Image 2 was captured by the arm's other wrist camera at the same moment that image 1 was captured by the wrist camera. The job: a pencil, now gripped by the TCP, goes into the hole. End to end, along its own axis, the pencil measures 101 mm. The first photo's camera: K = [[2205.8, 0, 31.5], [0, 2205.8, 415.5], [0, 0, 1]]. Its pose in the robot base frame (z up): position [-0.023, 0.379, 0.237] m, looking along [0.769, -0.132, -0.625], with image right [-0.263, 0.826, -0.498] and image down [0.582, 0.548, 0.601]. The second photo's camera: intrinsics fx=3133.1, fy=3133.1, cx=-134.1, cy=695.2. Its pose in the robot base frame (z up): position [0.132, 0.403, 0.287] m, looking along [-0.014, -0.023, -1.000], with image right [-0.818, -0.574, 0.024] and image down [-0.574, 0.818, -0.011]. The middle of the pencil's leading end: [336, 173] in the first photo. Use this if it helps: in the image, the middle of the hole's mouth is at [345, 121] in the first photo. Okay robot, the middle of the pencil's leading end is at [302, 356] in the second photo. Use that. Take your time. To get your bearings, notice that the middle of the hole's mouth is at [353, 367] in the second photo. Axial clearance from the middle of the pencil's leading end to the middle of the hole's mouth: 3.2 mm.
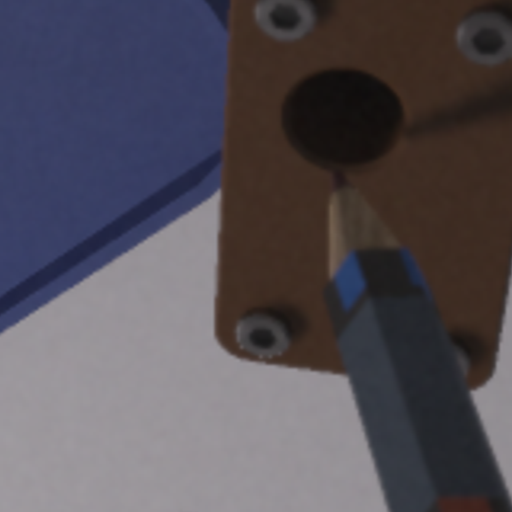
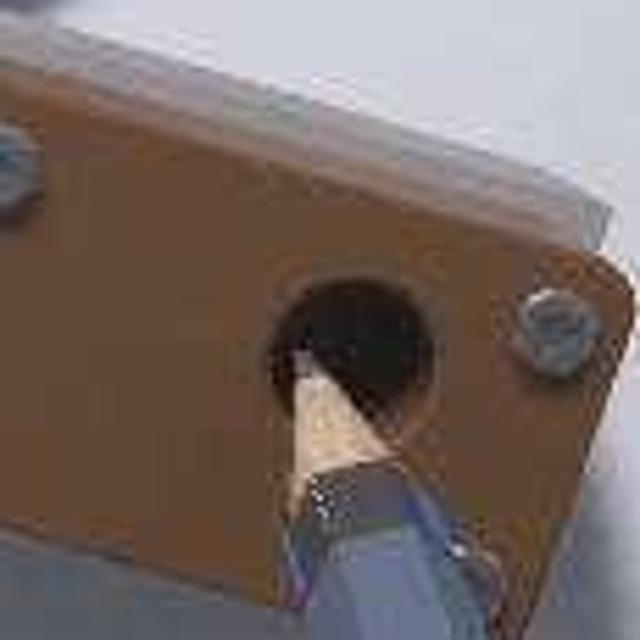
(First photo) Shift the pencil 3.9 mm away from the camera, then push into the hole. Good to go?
No. That move goes the wrong way. Swing the pencil's rear end 15 deg left and 12 deg away from the camera, pivoting on its leading end. Move the pencil 3.9 mm towards the camera. Then slide it straight in.
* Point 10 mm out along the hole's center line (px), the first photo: [330, 183]
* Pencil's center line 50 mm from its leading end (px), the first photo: [438, 470]
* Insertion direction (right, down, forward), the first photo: [0.24, -0.67, 0.70]
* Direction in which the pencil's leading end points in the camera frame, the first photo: [-0.04, -0.55, 0.84]
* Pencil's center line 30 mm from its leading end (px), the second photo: [382, 587]
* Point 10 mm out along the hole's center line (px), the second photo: [368, 391]
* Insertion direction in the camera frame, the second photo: [0.05, -0.25, 0.97]
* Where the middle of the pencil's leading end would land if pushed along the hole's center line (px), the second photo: [298, 349]
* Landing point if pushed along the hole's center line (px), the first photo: [341, 154]
